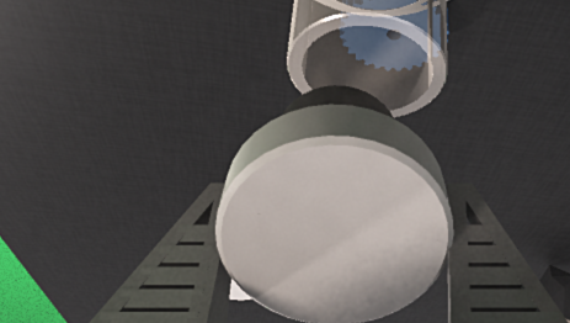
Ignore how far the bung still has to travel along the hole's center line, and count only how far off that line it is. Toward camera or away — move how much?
1.5 mm toward the camera.
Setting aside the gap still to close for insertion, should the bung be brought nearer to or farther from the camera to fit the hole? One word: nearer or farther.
nearer
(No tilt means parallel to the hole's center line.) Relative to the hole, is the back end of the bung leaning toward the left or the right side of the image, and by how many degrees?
Toward the right side, 2 degrees
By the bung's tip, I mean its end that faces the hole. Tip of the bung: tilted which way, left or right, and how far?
2° to the left
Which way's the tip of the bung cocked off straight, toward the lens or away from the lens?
Away
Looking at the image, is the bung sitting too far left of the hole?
Yes
